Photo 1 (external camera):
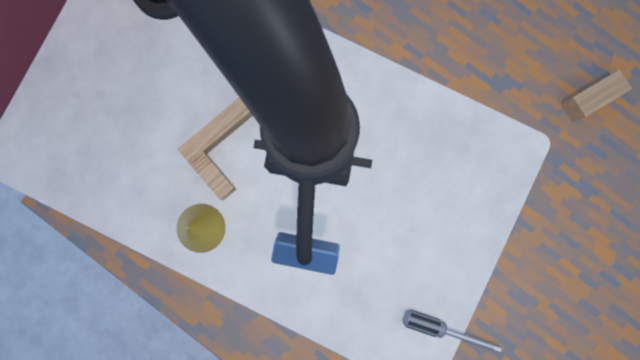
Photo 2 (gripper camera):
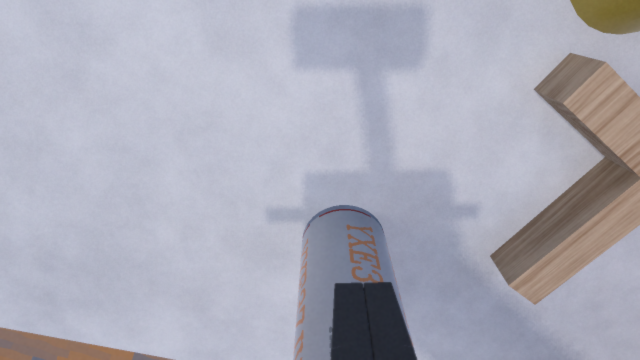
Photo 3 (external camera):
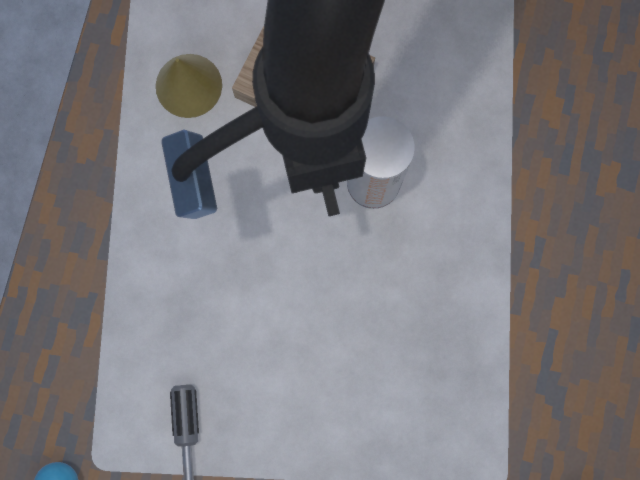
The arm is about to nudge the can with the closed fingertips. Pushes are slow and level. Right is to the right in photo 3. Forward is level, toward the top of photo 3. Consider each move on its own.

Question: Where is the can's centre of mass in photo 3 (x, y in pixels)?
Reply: (377, 166)

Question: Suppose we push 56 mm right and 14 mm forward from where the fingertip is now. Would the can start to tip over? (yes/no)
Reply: yes

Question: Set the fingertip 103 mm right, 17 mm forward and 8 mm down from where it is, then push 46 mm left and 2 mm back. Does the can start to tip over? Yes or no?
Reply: Yes
